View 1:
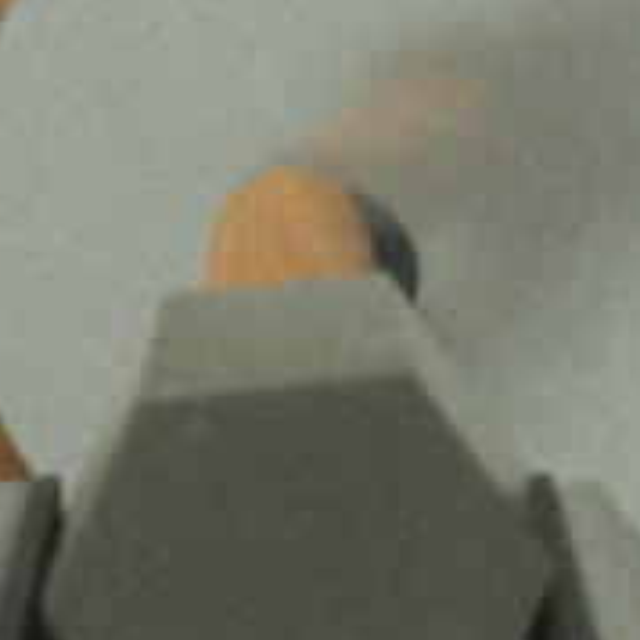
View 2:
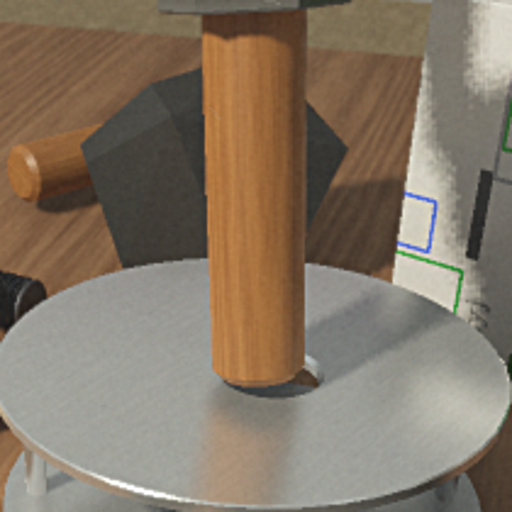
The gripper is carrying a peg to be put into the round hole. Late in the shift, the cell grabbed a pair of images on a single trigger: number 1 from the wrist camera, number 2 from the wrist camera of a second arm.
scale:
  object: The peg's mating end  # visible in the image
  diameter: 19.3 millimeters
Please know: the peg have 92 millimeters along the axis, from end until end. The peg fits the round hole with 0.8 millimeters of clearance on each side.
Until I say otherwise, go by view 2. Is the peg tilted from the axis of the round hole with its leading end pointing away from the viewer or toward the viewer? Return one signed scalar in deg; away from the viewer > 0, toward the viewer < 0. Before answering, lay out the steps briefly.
If it were straight, the peg would be seen about 62° from end-on
It's seen about 72° from end-on
Its tail end leans 72 - 62 = 10° away from the viewer, so its leading end points toward the viewer
Final answer: -10
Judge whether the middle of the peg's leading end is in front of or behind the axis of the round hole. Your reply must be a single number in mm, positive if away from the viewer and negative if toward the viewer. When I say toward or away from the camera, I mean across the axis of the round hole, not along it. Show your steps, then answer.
View 2: leading end at [258, 374], round hole at [271, 372]
View 1: leading end at [290, 243], round hole at [333, 278]
Let g be the gap along the axis, d the offset away from view 2's camera, and s the offset to the right in view 2
s ≈ -2.8 mm
In view 2 it looks -0.8 mm out along the axis: 0.88 g + 0.47 d = -0.8
In view 1 it looks -6.7 mm across the axis (right is positive): 0.99 d + 0.12 s = -6.7
Solving: g = 2.5 mm, d = -6.4 mm
Final answer: -6.4
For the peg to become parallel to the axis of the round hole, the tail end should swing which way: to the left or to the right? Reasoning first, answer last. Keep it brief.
Leading end at [258, 374]
50 mm back along its center line: [255, 121]
If it were straight, that would be at [275, 132]
The difference has a component of 21.2 px to the left
At about 5.35 px/mm, that's 21.2 / 5.35 = 4.0 mm
Its tail end leans asin(4.0 / 50) = 5° that way, so its leading end points to the right
Final answer: Right
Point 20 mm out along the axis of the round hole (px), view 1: [304, 329]
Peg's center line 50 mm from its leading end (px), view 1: [292, 382]
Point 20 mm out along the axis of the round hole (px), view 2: [278, 284]
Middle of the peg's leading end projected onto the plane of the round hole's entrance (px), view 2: [257, 385]
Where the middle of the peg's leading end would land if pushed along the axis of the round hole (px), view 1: [294, 238]
